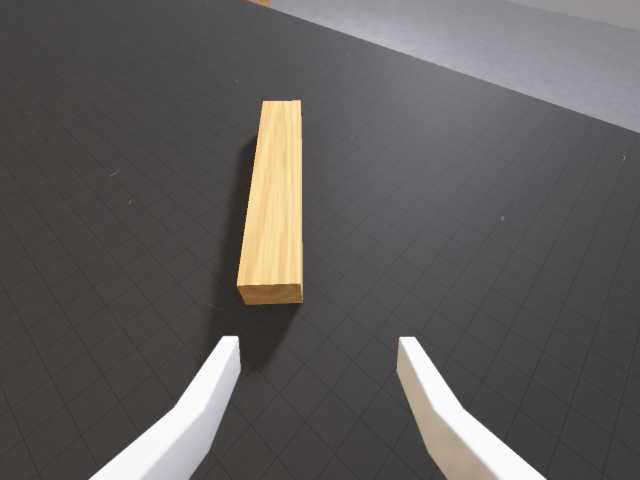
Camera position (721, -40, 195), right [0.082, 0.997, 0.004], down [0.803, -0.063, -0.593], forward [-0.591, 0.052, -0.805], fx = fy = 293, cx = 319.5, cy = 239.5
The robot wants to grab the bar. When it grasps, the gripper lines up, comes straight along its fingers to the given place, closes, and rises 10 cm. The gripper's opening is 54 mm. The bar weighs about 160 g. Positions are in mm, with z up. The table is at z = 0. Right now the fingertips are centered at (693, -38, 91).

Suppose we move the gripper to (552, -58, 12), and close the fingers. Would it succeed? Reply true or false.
true

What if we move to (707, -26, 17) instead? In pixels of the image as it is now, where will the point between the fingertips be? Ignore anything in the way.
(343, 419)

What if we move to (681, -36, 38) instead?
(319, 358)

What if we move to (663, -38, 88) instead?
(313, 281)

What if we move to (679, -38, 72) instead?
(316, 331)

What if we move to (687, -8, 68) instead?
(386, 348)

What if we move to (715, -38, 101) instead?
(325, 427)

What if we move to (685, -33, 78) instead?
(327, 342)
